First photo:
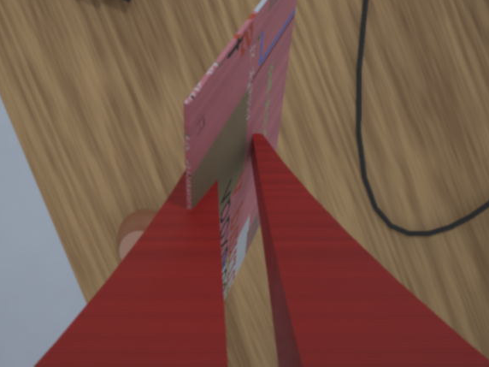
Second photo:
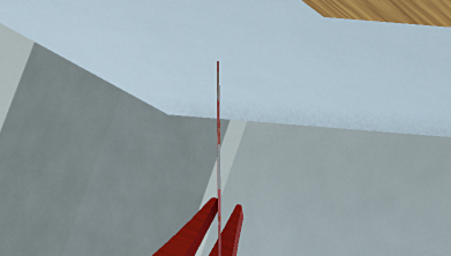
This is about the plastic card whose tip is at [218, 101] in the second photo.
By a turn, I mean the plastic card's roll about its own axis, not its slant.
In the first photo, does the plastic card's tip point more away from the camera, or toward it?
Away
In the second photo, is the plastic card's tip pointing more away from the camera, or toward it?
Toward
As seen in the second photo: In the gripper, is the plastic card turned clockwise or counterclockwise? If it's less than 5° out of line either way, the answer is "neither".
Counterclockwise
